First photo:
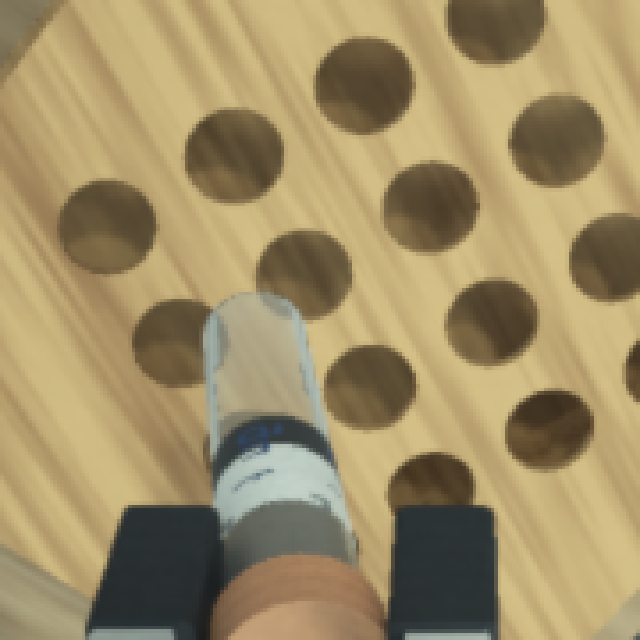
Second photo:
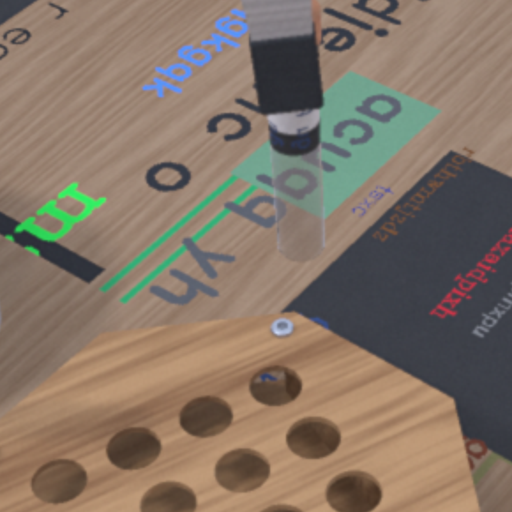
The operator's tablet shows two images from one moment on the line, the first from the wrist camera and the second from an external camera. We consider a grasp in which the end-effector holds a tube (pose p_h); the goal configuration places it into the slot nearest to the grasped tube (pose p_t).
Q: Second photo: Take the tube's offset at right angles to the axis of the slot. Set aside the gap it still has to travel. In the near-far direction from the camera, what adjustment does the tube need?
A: Move it nearer the camera.
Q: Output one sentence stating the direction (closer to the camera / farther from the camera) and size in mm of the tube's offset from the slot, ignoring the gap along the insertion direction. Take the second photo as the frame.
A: The tube is 0.8 mm farther from the camera.
